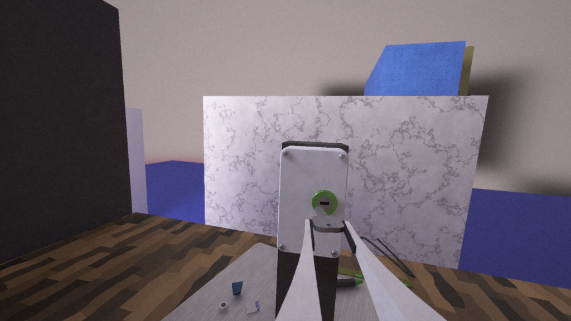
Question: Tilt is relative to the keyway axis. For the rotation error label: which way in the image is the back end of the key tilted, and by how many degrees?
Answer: Right, 10°
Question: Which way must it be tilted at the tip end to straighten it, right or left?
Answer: right
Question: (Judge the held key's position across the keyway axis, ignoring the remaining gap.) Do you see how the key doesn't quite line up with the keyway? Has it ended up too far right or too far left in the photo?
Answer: It's ended up too far left.
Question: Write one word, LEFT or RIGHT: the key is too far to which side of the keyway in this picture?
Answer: LEFT
